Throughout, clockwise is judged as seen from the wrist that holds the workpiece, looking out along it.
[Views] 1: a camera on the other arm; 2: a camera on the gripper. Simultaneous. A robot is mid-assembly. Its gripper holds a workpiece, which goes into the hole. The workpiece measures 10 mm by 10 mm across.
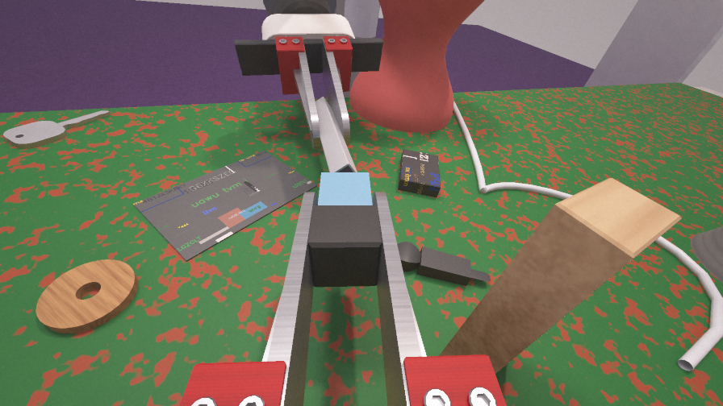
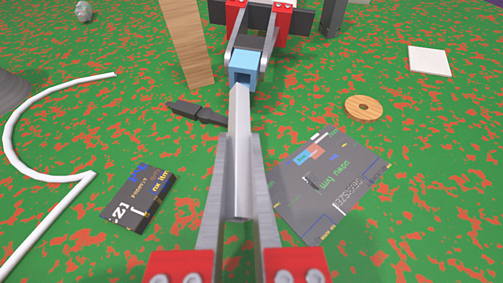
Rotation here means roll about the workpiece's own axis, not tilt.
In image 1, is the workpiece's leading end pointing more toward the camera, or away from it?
toward
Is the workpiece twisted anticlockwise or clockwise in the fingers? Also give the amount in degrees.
clockwise, 32°
